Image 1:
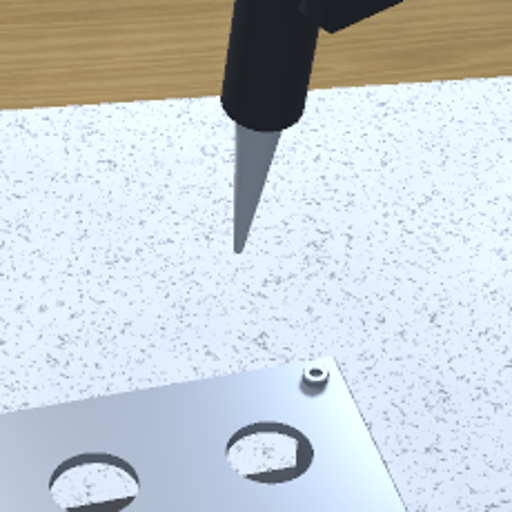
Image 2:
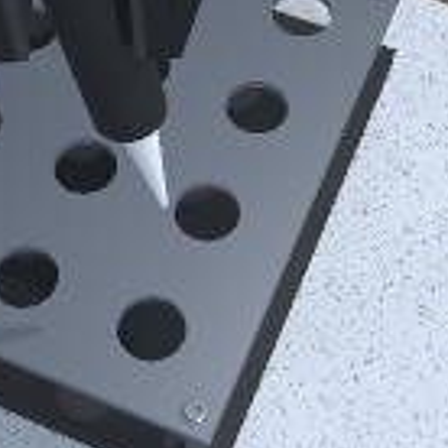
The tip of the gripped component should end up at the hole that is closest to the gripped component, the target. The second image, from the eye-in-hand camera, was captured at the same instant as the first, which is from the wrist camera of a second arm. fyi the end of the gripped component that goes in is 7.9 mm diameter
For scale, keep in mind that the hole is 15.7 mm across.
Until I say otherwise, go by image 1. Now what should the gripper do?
Swing the gripped component's tail end 5° left and 7° away from the camera, pivoting on its leading end. Move the gripped component 7.1 mm right. Then push it straight in.
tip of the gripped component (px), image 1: (238, 250)
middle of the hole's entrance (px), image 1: (269, 452)
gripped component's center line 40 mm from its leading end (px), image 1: (269, 59)
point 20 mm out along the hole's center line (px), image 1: (274, 369)
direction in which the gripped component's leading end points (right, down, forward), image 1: [-0.13, 0.61, 0.78]
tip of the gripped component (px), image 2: (163, 204)
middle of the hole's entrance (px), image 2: (151, 328)
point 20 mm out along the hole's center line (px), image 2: (148, 292)
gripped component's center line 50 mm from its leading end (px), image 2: (104, 40)
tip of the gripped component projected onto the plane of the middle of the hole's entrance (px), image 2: (168, 302)
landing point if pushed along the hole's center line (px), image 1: (229, 455)
